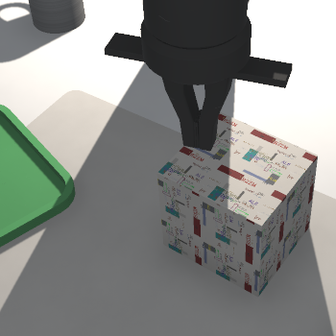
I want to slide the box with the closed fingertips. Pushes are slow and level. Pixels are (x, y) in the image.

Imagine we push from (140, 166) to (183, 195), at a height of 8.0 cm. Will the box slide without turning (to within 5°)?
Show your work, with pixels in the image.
In the image, it goes mostly right.
The center of mass is at (237, 201). Projected to the push's height, it's at (238, 177).
The push's line passes below the center of mass.
Pushing right, below the center of mass, turns it counterclockwise.
Answer: No
